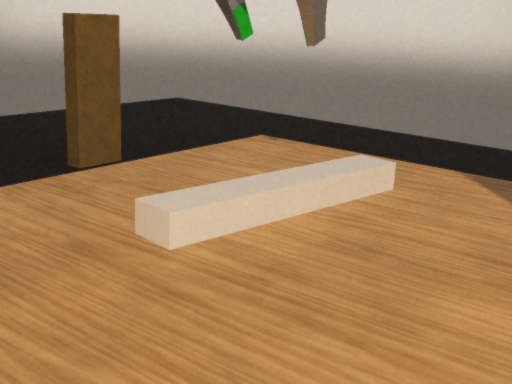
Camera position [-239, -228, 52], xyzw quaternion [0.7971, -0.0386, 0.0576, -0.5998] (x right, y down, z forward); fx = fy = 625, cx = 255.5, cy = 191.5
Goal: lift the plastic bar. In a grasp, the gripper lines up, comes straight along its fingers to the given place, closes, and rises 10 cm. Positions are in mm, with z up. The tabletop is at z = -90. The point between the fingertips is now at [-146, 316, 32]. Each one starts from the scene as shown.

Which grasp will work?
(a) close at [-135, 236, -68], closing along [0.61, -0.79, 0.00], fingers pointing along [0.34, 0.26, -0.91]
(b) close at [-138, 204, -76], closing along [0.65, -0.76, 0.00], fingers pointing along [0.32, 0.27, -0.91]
(a)

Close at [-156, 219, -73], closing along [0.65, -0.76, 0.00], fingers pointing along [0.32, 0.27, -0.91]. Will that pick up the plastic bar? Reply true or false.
true

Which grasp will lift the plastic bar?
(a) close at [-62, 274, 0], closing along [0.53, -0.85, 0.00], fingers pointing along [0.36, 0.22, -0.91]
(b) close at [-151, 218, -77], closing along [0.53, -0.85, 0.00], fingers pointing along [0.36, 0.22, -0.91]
(b)

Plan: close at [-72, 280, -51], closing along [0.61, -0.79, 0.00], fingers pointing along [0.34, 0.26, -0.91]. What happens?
The fingers miss it, and close on air.

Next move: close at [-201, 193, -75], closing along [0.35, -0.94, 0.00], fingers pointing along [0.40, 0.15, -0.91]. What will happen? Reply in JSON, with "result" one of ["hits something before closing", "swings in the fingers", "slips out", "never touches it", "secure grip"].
{"result": "swings in the fingers"}

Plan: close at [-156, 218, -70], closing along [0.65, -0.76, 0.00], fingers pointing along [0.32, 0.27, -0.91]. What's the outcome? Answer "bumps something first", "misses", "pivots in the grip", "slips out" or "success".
success

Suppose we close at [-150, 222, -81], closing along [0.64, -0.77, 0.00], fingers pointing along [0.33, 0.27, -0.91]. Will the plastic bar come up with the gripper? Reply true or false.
true

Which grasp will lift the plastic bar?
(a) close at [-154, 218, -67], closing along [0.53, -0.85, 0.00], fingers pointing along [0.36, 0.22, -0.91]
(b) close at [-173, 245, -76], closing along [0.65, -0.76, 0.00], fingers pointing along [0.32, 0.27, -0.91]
(a)
